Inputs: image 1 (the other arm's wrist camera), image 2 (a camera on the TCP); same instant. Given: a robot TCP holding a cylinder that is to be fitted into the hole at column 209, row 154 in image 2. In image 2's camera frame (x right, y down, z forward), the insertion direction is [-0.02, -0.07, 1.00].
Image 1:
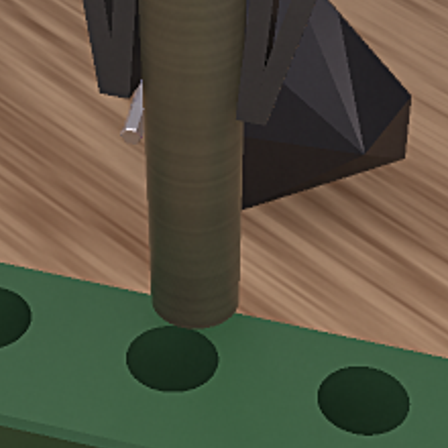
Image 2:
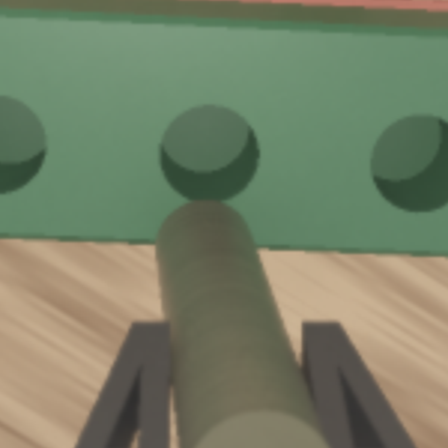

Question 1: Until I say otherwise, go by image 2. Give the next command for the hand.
Move the cylinder 3 mm right and 14 mm to the near side. Then slide it straight in.
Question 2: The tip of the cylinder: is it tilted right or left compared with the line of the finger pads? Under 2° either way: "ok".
Left
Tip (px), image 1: (195, 298)
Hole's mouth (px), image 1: (172, 358)
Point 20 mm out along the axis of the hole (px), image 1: (173, 267)
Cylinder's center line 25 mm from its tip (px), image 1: (194, 179)
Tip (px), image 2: (204, 247)
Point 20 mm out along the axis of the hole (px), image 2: (216, 189)
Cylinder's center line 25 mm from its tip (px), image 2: (219, 310)
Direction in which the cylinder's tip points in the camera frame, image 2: [-0.06, -0.09, 0.99]
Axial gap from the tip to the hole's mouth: 0 mm
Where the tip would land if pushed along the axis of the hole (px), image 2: (204, 246)
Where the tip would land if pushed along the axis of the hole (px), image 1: (195, 300)
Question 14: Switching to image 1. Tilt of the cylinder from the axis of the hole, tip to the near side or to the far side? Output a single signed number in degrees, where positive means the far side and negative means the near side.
-1
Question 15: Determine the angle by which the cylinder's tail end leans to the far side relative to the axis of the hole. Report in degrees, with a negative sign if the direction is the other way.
1
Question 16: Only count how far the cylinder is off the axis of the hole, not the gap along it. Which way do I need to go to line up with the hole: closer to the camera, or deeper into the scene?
Closer to the camera.
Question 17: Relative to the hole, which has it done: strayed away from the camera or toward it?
away
